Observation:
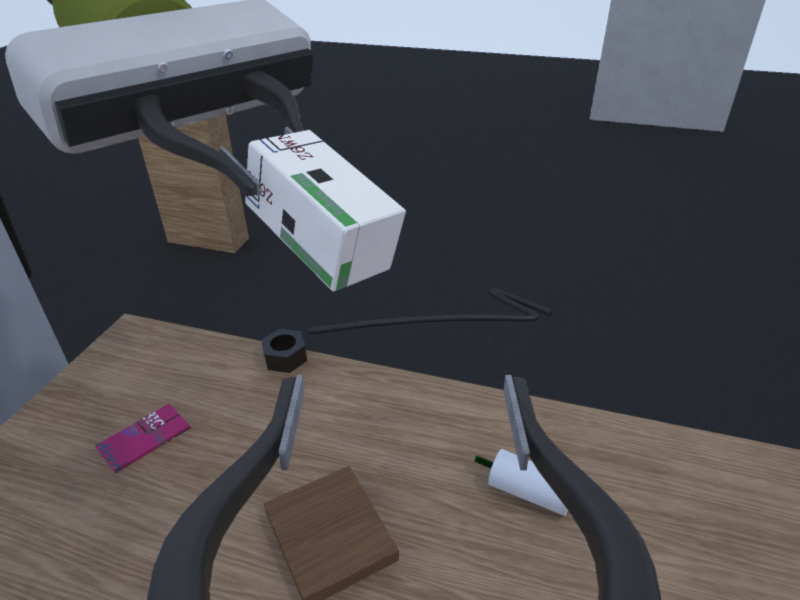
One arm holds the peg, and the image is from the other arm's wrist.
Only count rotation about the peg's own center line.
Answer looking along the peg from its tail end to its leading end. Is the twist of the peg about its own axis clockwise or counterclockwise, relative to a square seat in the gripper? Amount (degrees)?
5° counterclockwise

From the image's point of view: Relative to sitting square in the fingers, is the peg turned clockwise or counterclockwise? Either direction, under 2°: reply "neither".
Clockwise

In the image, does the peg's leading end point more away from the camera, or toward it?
Toward
